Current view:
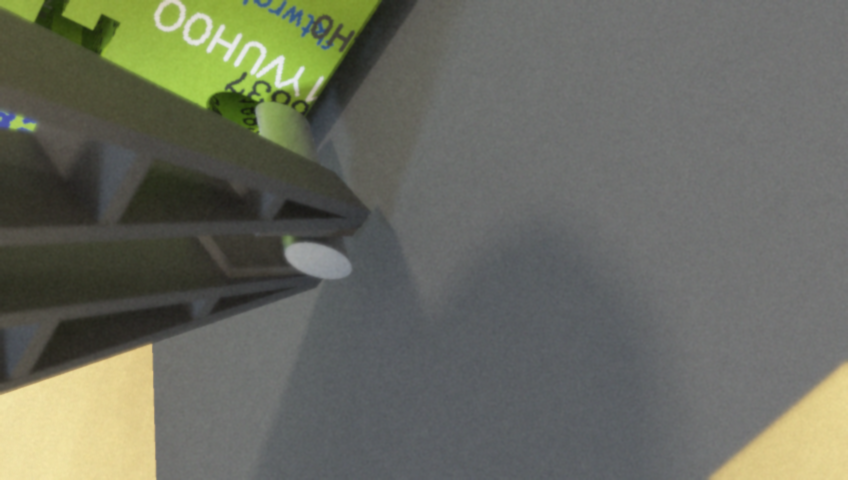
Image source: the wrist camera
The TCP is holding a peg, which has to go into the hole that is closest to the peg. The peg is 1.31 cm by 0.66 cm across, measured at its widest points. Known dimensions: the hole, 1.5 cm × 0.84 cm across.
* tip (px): [283, 119]
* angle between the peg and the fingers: 60 degrees
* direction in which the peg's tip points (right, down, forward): [-0.26, -0.61, 0.75]
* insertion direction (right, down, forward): [-0.28, -0.60, 0.75]
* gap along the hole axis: 3.4 mm
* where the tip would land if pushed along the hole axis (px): [280, 111]

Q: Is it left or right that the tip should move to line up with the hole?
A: left

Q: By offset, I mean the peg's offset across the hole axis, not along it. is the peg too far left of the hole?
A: no

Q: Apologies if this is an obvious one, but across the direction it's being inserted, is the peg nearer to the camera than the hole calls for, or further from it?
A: further

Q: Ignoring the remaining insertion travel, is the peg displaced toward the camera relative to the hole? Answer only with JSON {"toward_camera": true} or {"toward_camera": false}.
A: {"toward_camera": false}

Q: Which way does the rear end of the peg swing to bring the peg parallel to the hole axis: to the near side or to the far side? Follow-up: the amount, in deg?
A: 1 degree to the near side
